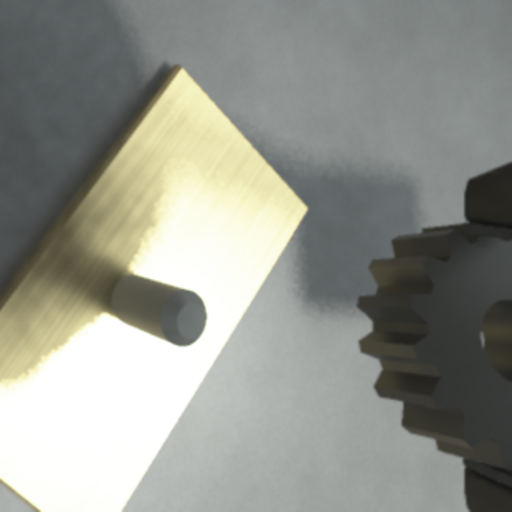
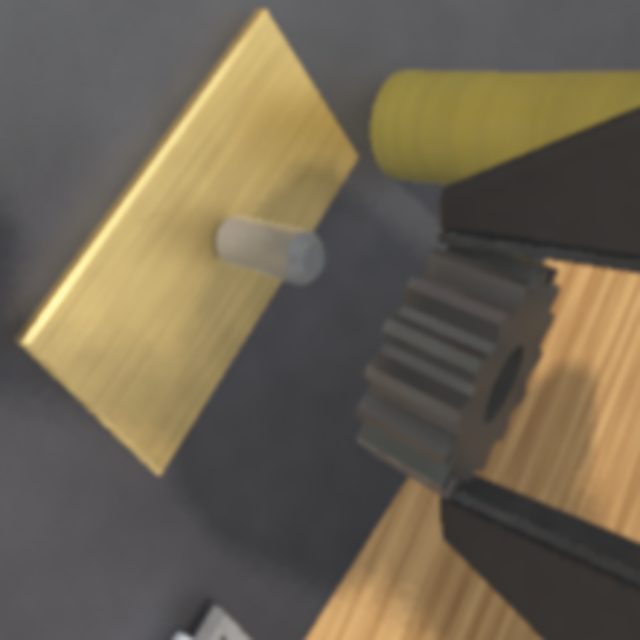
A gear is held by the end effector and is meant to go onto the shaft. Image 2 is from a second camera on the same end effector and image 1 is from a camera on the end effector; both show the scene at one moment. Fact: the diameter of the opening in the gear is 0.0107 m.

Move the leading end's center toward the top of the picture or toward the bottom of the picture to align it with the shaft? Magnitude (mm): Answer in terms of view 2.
up, 8.2 mm
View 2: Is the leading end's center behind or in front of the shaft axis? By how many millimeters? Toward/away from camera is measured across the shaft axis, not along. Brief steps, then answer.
View 2: leading end at (417,344), shaft at (314,260)
View 1: leading end at (452,337), shaft at (192,320)
Let g be the gap along the axis, d the offset away from view 2's camera, and s the offset downward in view 2
s ≈ 8.2 mm
In view 2 it looks 13.8 mm out along the axis: 0.84 g + 0.55 d - 0.02 s = 13.8
In view 1 it looks 34.5 mm out along the axis: 0.65 g - 0.76 d - 0.08 s = 34.5
Solving: g = 30.1 mm, d = -20.5 mm
So: in front, 20.5 mm
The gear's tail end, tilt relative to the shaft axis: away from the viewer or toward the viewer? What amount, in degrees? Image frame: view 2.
away, 12°
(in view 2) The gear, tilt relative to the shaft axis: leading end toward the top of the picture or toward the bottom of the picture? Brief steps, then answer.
Leading end at (417,344)
10 mm back along its center line: (508,386)
If it were straight, that would be at (506,373)
The difference has a component of 12.8 px toward the bottom of the picture
At about 8.26 px/mm, that's 12.8 / 8.26 = 1.5 mm
Its tail end leans asin(1.5 / 10) = 9° that way, so its leading end points toward the top of the picture
So: up
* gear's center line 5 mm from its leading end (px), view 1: (484,339)
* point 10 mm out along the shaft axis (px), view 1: (232,335)
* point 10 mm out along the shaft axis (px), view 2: (368,274)
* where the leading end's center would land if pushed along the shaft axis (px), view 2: (230,284)
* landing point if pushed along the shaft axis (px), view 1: (287,295)
